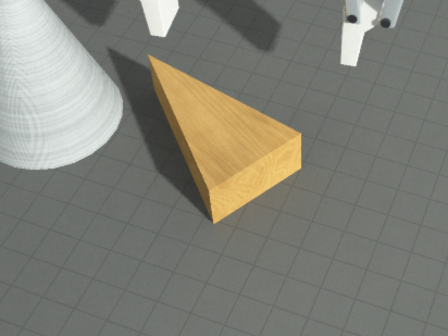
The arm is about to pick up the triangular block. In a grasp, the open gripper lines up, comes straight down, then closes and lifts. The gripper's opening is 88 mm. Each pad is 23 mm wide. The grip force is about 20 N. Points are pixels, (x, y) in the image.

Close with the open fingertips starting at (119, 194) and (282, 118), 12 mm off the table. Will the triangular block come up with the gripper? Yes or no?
Yes
